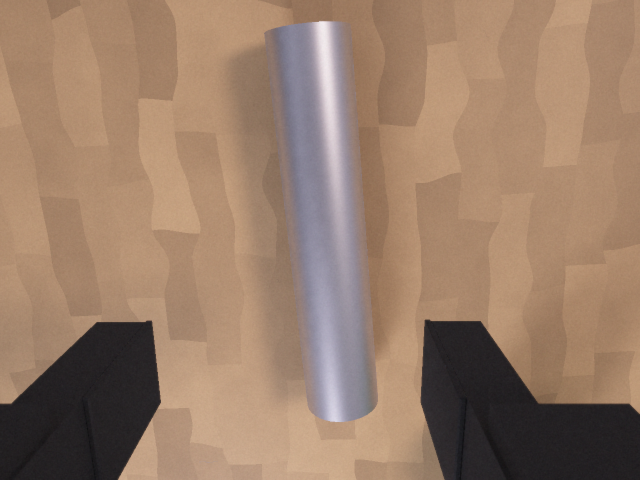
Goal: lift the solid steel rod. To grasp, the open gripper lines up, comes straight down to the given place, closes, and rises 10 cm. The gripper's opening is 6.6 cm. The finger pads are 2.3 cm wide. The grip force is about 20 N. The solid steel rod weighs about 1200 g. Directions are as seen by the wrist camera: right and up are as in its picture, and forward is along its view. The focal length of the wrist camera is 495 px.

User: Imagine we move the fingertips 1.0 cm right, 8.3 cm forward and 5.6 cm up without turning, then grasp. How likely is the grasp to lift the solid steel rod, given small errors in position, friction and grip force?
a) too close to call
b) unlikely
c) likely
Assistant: a
